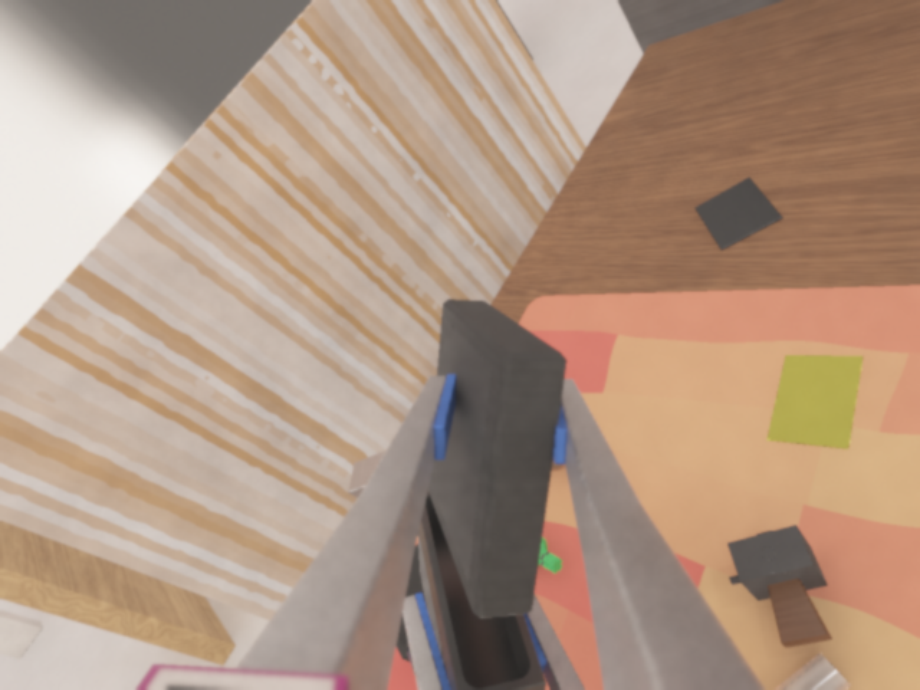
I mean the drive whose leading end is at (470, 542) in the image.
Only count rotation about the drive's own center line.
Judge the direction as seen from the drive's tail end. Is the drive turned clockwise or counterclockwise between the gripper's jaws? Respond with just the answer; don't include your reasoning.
Counterclockwise

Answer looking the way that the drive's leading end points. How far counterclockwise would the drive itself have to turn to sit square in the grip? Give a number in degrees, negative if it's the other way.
-18

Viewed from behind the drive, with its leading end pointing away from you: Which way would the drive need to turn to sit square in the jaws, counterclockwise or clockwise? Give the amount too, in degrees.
Clockwise, 18 deg
